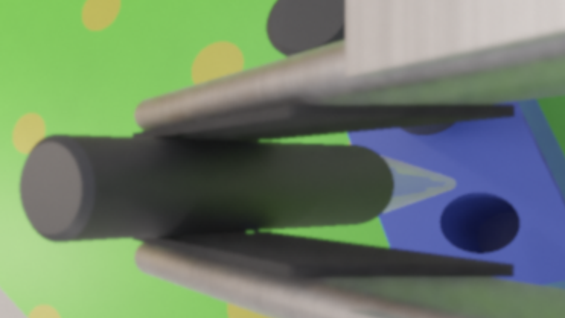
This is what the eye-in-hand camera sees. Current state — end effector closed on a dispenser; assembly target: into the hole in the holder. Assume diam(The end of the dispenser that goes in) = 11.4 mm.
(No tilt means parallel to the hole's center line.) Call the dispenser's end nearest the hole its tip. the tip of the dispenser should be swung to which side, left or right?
left

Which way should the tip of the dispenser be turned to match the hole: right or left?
Left

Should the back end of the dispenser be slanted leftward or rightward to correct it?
It should be slanted rightward.

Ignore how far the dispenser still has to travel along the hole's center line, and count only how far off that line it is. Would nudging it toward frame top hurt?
Yes

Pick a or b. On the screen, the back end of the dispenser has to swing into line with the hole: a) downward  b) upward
b
